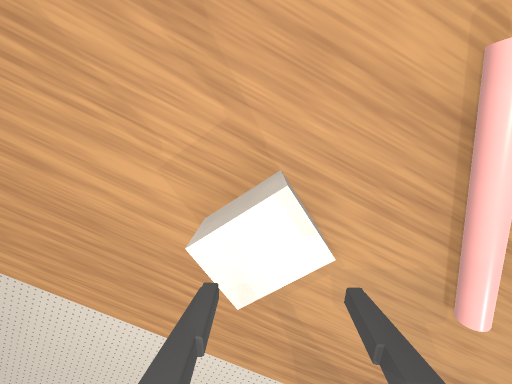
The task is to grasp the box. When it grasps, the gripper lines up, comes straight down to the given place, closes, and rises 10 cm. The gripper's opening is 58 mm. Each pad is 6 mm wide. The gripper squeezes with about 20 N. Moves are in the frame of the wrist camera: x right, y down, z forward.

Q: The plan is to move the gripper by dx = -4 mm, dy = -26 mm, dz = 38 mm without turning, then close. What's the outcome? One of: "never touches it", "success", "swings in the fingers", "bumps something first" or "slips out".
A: bumps something first
